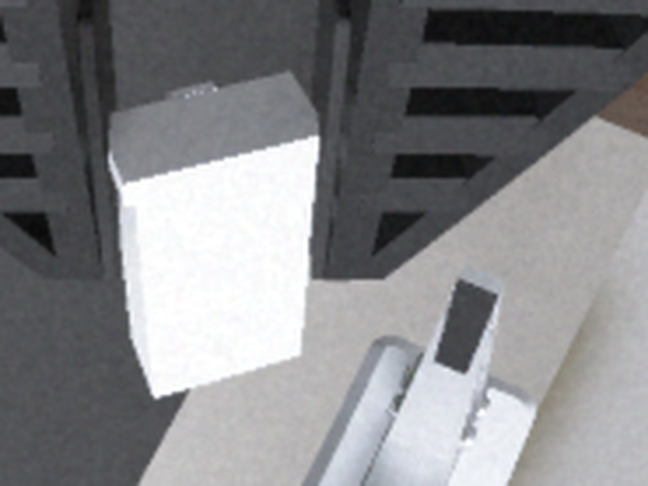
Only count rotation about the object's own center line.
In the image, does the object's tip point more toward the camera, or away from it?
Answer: Away
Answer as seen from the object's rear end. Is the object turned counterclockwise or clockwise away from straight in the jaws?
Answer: Counterclockwise
